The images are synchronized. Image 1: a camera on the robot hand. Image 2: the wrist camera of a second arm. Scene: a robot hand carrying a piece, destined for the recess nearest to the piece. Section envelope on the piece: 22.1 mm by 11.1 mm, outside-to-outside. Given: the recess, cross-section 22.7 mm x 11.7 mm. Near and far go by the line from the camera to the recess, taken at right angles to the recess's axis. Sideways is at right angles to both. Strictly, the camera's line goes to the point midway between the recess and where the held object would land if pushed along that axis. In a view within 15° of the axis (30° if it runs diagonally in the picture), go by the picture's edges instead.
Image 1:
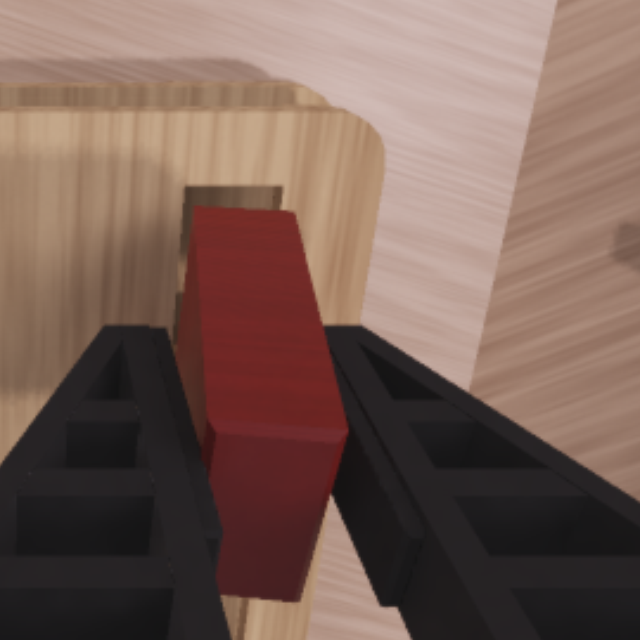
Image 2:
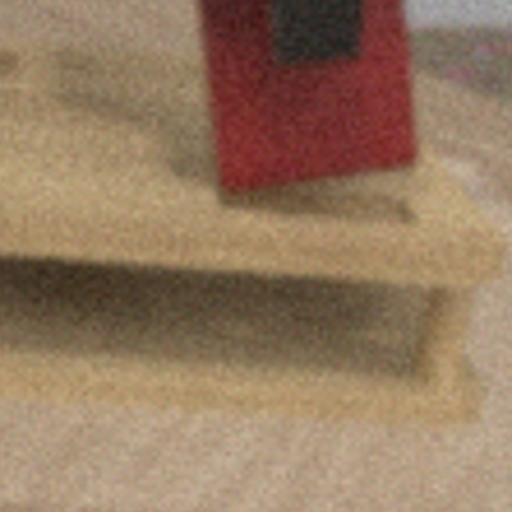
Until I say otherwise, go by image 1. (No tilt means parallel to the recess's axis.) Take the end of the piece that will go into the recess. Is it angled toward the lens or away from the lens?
Toward the lens

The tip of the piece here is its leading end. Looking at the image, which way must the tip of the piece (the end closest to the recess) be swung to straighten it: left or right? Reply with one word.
left
